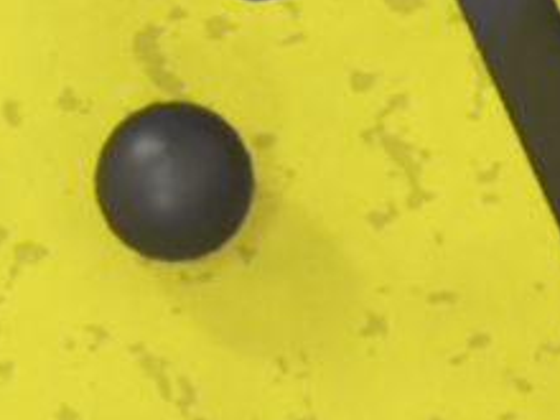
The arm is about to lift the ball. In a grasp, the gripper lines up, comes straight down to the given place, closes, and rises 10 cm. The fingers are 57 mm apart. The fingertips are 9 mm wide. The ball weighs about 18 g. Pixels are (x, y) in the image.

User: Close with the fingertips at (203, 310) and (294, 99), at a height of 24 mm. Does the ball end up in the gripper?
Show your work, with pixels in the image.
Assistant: Way in: clear.
The fingers overlap it by 8 mm from their tips.
They only catch its edge, so the first finger pushes it aside.
Answer: No.
